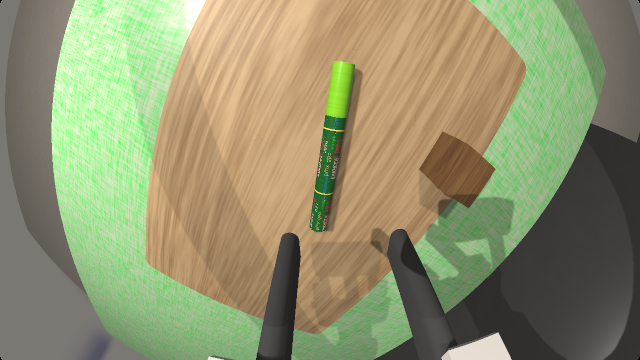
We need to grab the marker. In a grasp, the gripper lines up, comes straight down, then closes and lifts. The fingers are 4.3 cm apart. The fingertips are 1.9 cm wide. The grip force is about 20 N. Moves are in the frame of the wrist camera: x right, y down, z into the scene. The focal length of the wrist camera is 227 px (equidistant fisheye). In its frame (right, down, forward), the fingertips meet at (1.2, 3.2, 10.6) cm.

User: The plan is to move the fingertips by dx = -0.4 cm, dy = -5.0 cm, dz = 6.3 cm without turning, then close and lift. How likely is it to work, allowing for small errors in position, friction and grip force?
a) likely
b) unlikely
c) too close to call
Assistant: b

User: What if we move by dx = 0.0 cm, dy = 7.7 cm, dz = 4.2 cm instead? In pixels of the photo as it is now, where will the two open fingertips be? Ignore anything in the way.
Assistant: (307, 324) and (364, 322)

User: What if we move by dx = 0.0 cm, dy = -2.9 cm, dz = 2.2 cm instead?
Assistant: (302, 186) and (377, 184)

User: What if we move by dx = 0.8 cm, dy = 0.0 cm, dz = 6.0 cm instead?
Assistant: (318, 223) and (375, 221)

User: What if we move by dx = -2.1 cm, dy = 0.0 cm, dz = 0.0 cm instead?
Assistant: (258, 245) and (346, 244)
